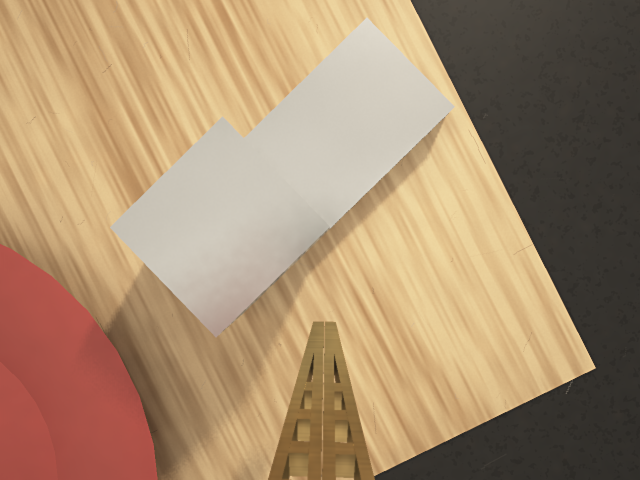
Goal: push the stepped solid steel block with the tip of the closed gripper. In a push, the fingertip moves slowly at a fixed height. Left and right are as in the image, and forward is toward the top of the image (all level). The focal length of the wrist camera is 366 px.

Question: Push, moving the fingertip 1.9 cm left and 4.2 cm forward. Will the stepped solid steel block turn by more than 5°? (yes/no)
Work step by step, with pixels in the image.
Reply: The push goes from (324, 329) to (269, 205).
In the image, it goes mostly up.
The center of mass is at (267, 198). Projected to the push's height, it's at (260, 193).
The push's line passes through the center of mass.
Pushing up, through the center of mass, slides it with almost no turn.
Answer: no

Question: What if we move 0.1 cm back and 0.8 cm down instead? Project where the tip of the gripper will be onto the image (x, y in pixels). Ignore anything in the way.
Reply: (324, 326)

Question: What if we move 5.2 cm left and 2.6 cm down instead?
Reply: (199, 313)

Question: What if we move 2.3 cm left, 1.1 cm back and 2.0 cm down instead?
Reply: (266, 344)

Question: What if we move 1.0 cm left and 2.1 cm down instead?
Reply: (300, 315)
